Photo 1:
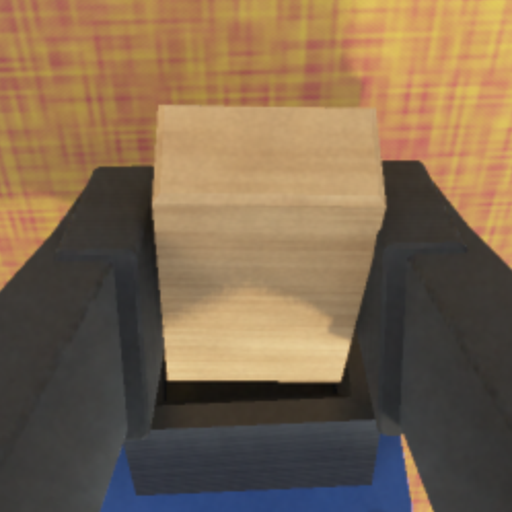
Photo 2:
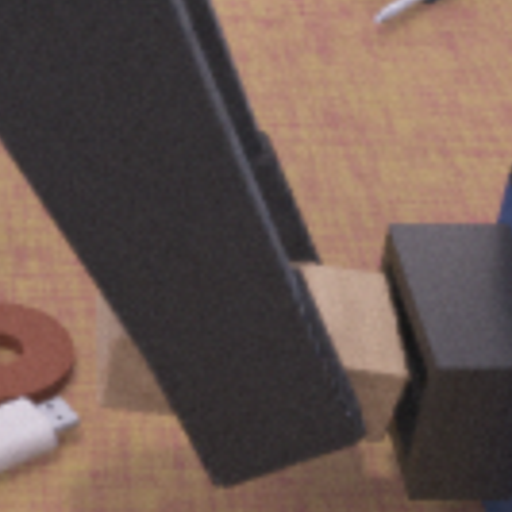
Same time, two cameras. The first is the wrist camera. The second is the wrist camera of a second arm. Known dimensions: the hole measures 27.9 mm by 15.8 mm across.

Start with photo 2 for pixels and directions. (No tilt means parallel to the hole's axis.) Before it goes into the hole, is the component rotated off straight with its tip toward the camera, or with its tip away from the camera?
It's rotated with its tip away from the camera.

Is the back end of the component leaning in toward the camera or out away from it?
toward

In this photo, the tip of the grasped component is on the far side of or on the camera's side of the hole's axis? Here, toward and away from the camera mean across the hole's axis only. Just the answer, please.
Far side

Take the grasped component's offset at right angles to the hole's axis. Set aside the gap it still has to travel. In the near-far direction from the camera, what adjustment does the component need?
Move it nearer the camera.

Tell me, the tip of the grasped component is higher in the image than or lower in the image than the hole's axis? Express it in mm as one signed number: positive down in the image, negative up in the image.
-0.2

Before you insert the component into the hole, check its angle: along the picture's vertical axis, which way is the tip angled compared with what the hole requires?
Down

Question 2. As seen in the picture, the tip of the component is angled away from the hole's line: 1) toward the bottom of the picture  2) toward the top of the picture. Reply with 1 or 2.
1
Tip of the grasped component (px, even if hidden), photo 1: [253, 340]
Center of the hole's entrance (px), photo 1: [248, 349]
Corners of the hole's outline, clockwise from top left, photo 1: [163, 314], [328, 307], [337, 386], [161, 394]
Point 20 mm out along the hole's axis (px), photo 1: [245, 272]
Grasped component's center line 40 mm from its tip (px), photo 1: [265, 195]
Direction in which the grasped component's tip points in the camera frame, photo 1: [-0.03, 0.55, 0.83]
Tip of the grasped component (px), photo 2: [386, 358]
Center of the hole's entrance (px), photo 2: [398, 359]
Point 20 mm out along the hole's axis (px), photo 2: [282, 359]
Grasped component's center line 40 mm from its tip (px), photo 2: [157, 326]
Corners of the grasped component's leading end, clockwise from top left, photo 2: [387, 282], [409, 377], [385, 436], [366, 340]
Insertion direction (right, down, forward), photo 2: [1.00, -0.01, 0.08]
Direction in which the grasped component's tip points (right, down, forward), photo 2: [0.98, 0.13, 0.13]
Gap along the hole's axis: 1.7 mm
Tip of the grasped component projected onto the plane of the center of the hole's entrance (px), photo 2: [396, 358]
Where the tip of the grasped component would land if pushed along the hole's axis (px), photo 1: [253, 346]

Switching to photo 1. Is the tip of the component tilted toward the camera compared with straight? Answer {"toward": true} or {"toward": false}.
{"toward": false}
